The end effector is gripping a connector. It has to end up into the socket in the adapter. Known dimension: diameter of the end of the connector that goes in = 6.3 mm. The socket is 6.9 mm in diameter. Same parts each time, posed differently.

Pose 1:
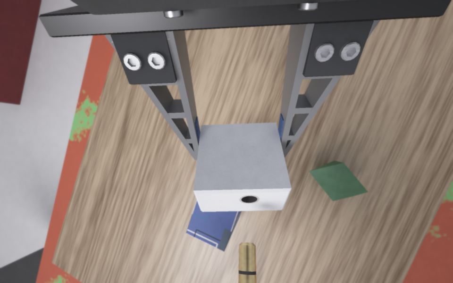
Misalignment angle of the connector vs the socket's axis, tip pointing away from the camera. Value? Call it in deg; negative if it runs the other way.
-12

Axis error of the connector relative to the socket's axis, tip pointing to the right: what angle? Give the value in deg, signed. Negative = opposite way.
4

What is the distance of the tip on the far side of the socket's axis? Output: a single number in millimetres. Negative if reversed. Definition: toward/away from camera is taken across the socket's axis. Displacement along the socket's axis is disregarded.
2.5

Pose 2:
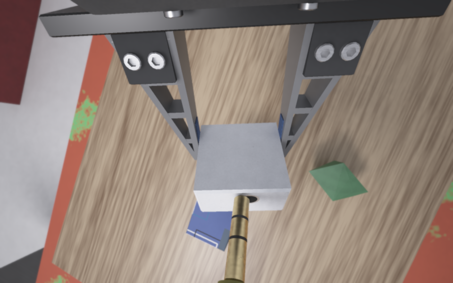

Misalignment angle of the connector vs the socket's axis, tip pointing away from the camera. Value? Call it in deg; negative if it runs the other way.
8

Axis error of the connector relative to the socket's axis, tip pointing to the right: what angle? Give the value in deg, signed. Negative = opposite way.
7

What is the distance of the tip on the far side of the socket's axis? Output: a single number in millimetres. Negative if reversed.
-3.3

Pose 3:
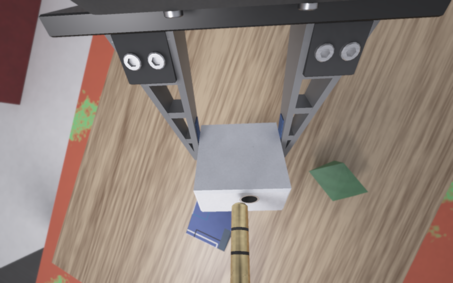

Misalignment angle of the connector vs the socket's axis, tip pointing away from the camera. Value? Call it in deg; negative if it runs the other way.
-6

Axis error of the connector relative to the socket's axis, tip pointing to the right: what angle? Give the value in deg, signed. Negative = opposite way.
2

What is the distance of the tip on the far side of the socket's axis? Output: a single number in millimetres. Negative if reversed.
-5.7

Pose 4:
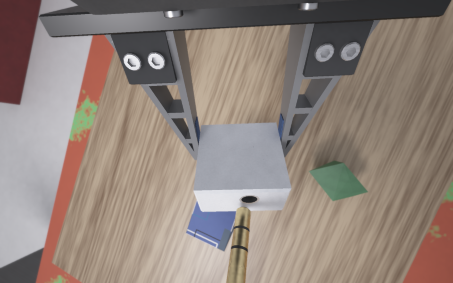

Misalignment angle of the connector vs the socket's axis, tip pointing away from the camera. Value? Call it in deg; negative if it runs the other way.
10

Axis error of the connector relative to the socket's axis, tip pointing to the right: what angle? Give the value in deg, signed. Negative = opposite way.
8

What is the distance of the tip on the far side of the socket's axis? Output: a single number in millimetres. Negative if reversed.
4.4

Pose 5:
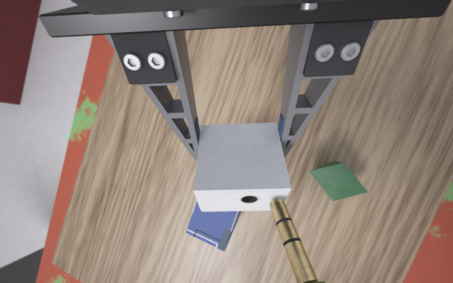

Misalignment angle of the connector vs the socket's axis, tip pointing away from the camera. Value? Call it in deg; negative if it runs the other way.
7

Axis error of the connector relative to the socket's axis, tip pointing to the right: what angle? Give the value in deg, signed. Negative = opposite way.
-11

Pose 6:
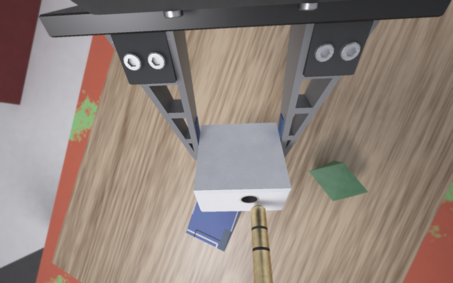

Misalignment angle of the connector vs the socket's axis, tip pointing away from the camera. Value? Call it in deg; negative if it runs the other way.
4

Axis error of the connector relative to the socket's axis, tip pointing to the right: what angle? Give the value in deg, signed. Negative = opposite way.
2

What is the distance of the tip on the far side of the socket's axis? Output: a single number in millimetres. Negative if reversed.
3.5

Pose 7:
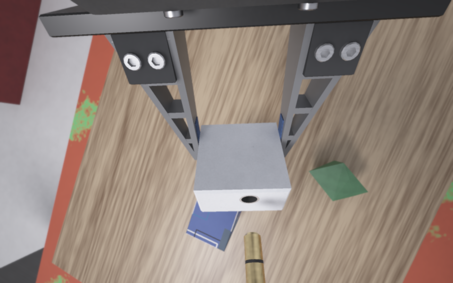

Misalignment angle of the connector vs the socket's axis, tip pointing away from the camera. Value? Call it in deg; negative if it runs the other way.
0

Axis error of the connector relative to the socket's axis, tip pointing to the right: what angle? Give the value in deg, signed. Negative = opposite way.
0

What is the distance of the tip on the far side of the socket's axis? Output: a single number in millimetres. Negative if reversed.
0.0
